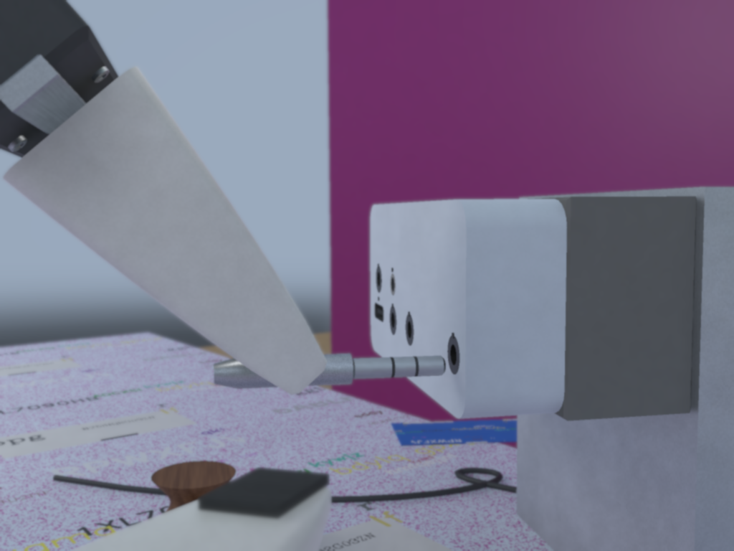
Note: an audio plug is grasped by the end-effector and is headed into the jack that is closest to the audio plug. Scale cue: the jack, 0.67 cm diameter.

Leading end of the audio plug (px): (443, 365)
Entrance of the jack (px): (453, 354)
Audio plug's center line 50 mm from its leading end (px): (285, 371)
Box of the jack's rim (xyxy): [450, 344, 456, 365]
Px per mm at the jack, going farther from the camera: 1.0
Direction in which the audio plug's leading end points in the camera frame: [0.98, -0.01, 0.19]
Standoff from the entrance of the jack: 3 mm
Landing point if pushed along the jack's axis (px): (453, 364)

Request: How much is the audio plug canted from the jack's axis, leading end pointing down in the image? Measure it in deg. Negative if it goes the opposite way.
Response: 1

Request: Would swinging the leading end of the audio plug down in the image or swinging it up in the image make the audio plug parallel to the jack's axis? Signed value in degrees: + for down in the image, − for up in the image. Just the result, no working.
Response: -1

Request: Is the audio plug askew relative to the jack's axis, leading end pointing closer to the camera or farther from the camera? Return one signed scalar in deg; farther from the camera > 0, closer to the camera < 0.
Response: 0
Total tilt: 1 deg
